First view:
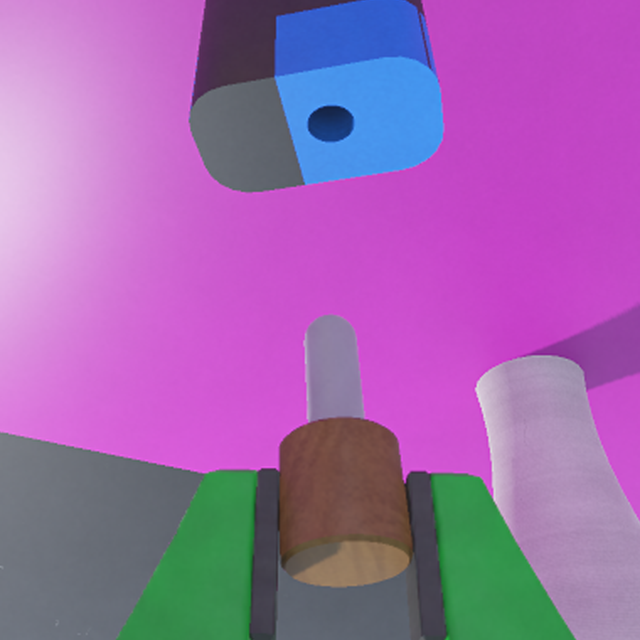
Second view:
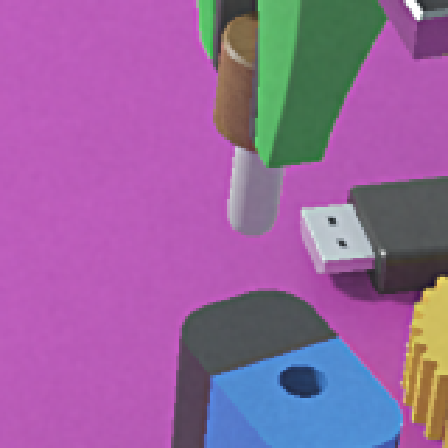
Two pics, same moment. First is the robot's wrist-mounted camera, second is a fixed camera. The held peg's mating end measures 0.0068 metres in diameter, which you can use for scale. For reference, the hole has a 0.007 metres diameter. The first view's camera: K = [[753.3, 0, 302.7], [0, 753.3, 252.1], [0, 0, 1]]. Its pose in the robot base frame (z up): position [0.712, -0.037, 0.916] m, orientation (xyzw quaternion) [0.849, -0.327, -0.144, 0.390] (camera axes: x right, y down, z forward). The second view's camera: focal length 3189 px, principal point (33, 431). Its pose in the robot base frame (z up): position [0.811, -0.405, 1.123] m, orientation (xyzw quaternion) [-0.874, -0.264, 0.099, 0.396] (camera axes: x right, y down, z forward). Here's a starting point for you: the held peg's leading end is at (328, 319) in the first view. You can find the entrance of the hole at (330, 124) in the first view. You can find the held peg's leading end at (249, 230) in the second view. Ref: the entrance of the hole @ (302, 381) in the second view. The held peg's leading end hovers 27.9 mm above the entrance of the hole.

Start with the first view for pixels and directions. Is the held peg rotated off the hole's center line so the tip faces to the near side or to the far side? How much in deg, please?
Far side, 1.1°

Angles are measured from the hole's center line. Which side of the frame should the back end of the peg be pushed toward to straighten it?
Left

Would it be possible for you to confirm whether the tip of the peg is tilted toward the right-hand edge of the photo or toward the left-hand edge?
It is tilted toward the left-hand edge.

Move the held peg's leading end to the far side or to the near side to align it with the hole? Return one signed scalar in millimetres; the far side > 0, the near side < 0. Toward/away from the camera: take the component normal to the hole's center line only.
-9.8

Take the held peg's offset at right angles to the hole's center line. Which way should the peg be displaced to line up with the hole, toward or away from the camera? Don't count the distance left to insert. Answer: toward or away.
toward
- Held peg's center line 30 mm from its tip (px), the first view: (346, 549)
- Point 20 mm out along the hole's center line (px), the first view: (336, 224)
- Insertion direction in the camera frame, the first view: [-0.01, -0.76, 0.65]
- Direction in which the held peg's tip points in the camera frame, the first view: [-0.04, -0.74, 0.67]
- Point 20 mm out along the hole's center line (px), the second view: (316, 270)
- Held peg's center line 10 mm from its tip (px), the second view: (258, 172)
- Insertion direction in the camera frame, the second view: [-0.04, 0.74, 0.67]
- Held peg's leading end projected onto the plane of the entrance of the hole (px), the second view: (233, 387)
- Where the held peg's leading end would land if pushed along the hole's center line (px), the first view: (323, 174)

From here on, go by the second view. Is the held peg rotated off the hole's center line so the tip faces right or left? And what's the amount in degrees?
Left, 1.7°

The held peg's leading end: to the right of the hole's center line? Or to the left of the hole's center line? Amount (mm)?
Left, 9.5 mm

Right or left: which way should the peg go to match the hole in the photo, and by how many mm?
Right, 9.5 mm
